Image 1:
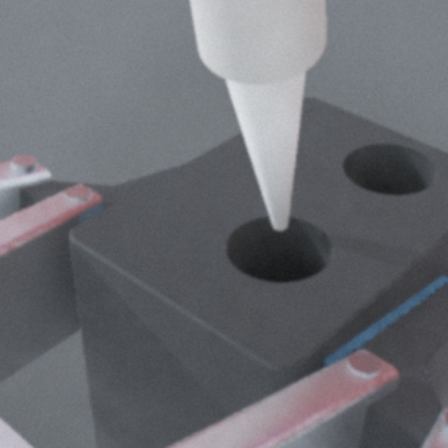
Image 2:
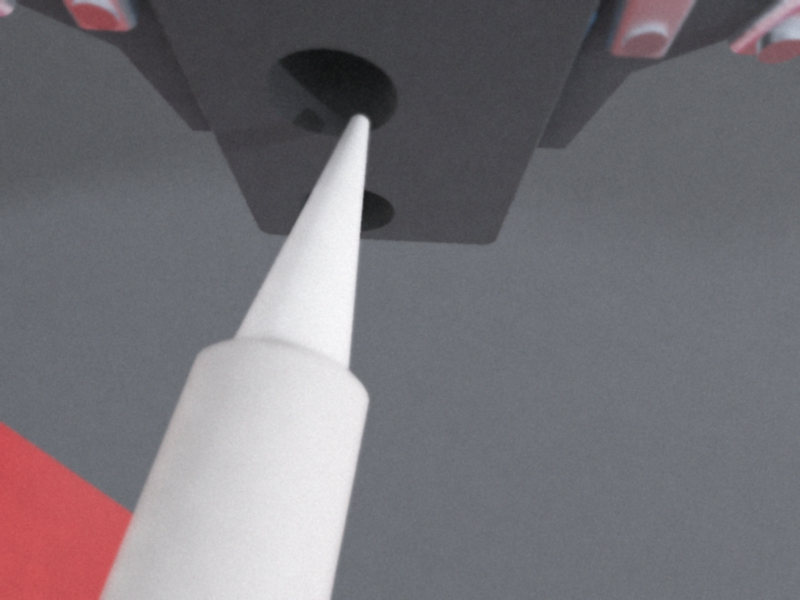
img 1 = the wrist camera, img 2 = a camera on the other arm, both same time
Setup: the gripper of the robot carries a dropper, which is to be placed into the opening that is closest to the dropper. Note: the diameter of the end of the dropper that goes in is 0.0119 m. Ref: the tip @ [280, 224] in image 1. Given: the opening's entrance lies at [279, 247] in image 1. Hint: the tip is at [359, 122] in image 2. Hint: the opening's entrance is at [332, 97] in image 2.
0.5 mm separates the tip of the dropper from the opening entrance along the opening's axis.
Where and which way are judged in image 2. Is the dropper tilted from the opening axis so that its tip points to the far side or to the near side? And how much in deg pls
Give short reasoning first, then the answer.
If it were straight, the dropper would be seen about 54° from end-on
It's seen about 40° from end-on
Its back end leans 54 - 40 = 14° to the near side, so its tip points to the far side
=> Far side, 14°

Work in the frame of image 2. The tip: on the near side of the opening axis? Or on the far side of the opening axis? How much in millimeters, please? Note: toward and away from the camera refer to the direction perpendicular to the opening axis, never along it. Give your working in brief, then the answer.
Image 2: tip at [359, 122], opening at [332, 97]
Image 1: tip at [280, 224], opening at [279, 247]
Let g be the gap along the axis, d the offset away from image 2's camera, and s the offset to the right in image 2
s ≈ 3.9 mm
In image 2 it looks 2.7 mm out along the axis: 0.79 g + 0.61 d - 0.02 s = 2.7
In image 1 it looks 0.0 mm across the axis (right is positive): 0.71 d - 0.7 s = 0.0
Solving: g = 0.5 mm, d = 3.8 mm
=> Far side, 3.8 mm

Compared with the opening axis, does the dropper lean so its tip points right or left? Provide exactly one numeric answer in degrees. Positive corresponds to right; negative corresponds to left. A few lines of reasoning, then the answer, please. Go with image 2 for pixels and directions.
Tip at [359, 122]
50 mm back along its center line: [249, 498]
If it were straight, that would be at [328, 522]
The difference has a component of 76.5 px left
At about 10.63 px/mm, that's 76.5 / 10.63 = 7.2 mm
Its back end leans asin(7.2 / 50) = 8° that way, so its tip points right
=> 8

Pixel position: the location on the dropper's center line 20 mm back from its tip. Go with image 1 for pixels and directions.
[272, 141]

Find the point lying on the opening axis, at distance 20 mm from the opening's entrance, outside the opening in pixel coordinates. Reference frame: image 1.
[283, 139]

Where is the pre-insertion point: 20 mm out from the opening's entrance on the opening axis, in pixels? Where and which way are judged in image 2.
[318, 240]

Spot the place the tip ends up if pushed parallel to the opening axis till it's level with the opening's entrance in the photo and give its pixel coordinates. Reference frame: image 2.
[360, 119]

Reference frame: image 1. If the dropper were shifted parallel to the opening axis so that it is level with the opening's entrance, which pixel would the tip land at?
[280, 226]

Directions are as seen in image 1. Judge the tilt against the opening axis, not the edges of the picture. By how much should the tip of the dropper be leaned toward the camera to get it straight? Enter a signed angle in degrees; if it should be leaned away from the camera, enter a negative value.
16°

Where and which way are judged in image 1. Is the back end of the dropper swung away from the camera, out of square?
No
